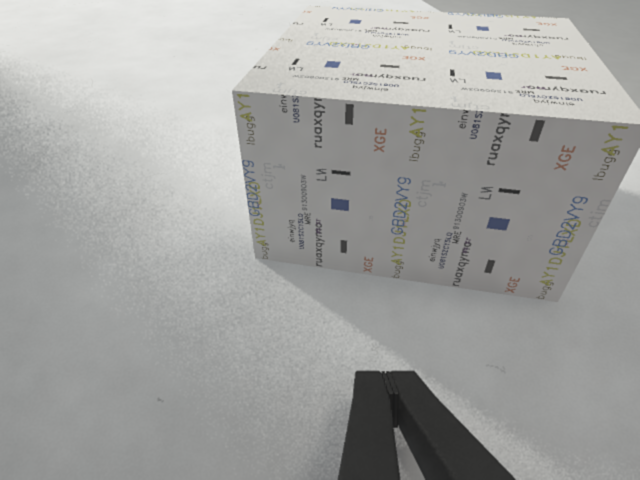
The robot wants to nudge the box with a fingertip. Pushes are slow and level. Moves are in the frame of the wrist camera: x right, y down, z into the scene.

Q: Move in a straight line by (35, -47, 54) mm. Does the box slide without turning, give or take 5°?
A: No.

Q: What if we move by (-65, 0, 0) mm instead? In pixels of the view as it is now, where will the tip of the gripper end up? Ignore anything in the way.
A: (176, 386)

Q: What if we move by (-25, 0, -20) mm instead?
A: (302, 411)

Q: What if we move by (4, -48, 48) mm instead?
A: (377, 233)

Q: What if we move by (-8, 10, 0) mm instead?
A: (360, 417)

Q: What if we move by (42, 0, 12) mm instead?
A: (505, 375)
